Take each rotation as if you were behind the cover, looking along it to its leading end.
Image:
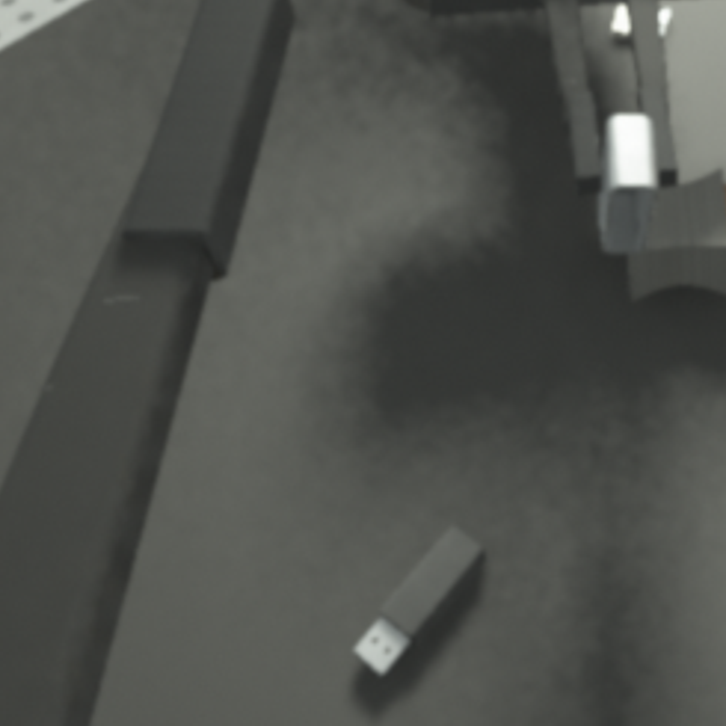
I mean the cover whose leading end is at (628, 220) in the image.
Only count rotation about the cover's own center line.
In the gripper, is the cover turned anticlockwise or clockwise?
Anticlockwise

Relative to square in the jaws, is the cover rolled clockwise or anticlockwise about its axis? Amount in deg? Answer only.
Anticlockwise, 5 degrees
